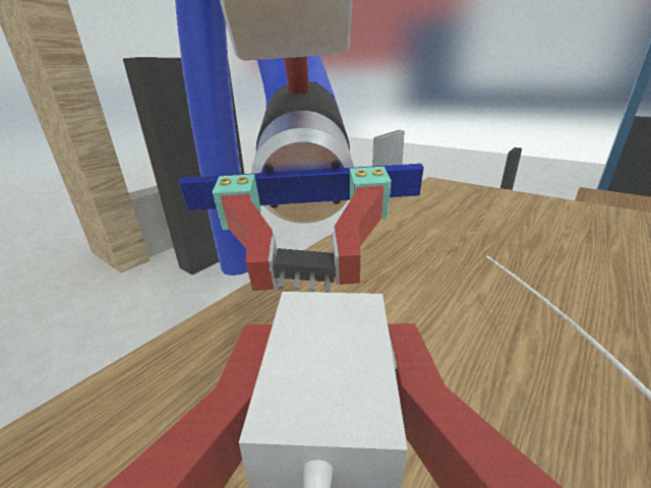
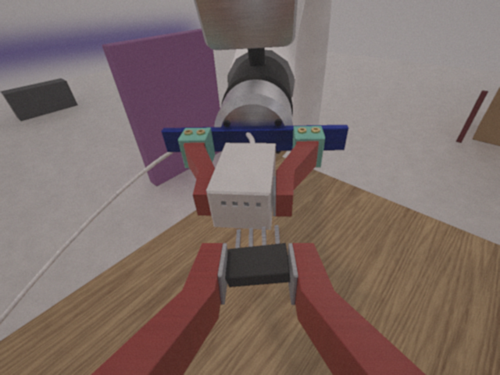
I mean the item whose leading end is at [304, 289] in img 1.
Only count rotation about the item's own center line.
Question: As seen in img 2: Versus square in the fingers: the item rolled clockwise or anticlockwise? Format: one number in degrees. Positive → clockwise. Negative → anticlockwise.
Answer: -10

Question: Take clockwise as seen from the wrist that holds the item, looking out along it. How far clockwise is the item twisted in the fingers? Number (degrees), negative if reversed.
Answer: -10

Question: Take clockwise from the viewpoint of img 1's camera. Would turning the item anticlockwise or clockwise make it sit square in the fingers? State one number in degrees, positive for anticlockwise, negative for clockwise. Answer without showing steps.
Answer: +10

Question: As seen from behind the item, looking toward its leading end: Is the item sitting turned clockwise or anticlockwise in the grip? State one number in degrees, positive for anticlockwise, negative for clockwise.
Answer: +10

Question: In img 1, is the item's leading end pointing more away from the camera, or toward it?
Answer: Toward
